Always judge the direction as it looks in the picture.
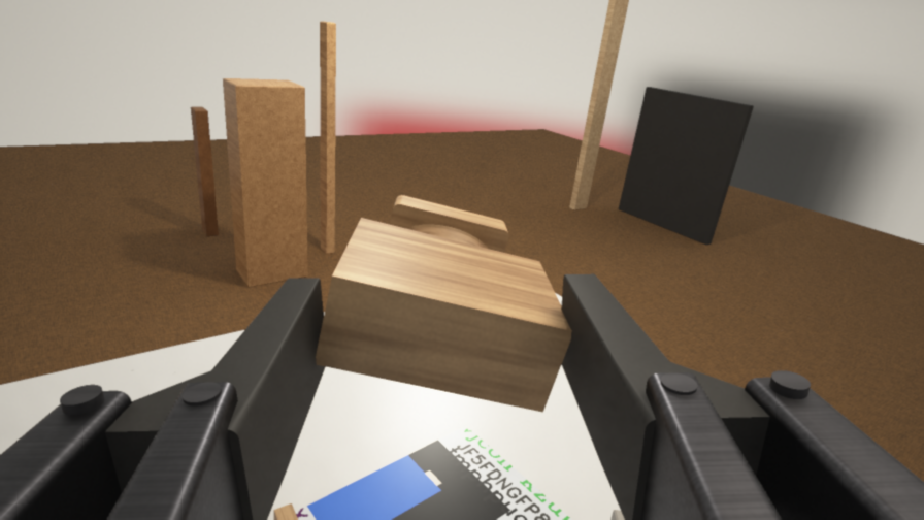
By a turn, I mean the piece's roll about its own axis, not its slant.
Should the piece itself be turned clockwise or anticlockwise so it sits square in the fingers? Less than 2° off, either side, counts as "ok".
anticlockwise

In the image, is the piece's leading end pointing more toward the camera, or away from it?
away
